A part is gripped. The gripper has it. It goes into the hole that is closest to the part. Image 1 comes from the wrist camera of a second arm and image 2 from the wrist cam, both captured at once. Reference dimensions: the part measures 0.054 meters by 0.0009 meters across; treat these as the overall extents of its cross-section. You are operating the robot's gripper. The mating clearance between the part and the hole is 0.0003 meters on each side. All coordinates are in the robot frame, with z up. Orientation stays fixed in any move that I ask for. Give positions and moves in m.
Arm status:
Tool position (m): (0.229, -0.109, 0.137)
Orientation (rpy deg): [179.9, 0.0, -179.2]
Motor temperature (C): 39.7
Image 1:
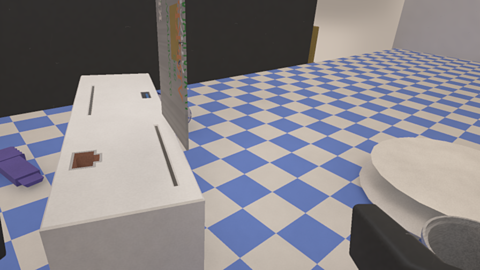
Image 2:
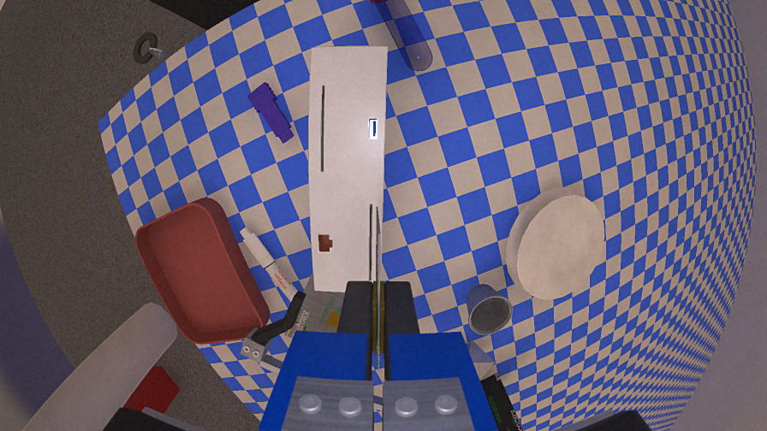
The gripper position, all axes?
(0.229, -0.109, 0.137)
